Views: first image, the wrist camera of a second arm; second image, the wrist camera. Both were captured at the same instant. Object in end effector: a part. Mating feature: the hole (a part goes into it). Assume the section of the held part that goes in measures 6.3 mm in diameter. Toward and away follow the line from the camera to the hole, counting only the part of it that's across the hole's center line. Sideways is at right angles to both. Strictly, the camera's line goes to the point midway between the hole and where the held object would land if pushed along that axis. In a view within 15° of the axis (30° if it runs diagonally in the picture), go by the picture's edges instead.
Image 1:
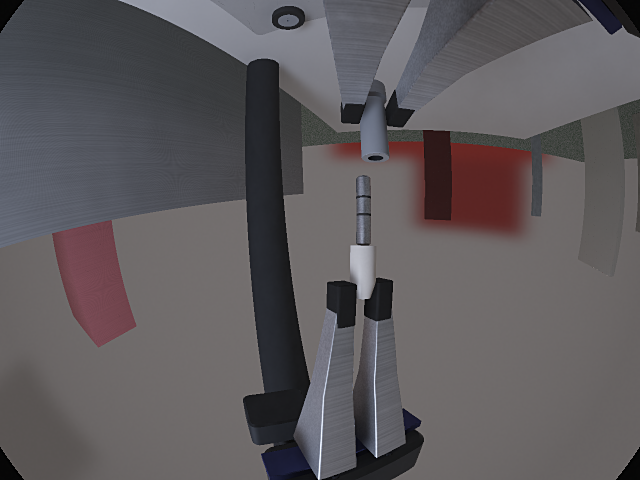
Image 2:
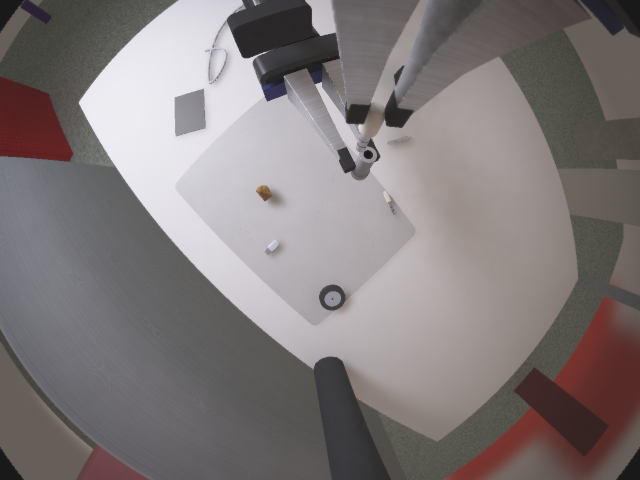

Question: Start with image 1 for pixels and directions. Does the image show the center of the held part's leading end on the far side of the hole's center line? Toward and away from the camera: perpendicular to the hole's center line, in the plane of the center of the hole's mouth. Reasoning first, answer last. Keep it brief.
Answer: Image 1: leading end at [363, 176], hole at [375, 158]
Image 2: leading end at [360, 148], hole at [368, 154]
Let g be the gap along the axis, d the offset away from image 1's camera, and s the offset to the right in image 1
s ≈ -6.0 mm
In image 1 it looks 7.9 mm out along the axis: 0.94 g + 0.35 d + 0.01 s = 7.9
In image 2 it looks -6.5 mm across the axis (right is positive): 0.9 d + 0.44 s = -6.5
Solving: g = 10.1 mm, d = -4.3 mm
Answer: no

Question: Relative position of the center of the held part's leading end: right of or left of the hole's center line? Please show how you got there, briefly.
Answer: Leading end at [363, 176], hole at [375, 158]
Gap along the axis ≈ 10.2 mm
Pushed straight in, it lands at [362, 155]
Its miss has a component of 13.1 px left
Scale that way ≈ 2.19 px/mm
Offset = 13.1 / 2.19 = 6.0 mm
Answer: left
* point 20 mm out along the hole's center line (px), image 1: [377, 200]
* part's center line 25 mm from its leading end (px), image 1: [363, 233]
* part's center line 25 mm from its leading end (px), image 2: [367, 132]
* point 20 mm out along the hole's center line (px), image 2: [374, 143]
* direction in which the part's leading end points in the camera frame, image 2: [0.01, 0.01, 1.00]
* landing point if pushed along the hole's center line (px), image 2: [358, 154]

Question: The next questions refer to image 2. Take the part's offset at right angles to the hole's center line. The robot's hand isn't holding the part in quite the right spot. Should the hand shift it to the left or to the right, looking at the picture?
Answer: It should shift it to the right.

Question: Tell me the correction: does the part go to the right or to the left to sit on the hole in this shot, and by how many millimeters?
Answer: To the right, 6.7 millimeters
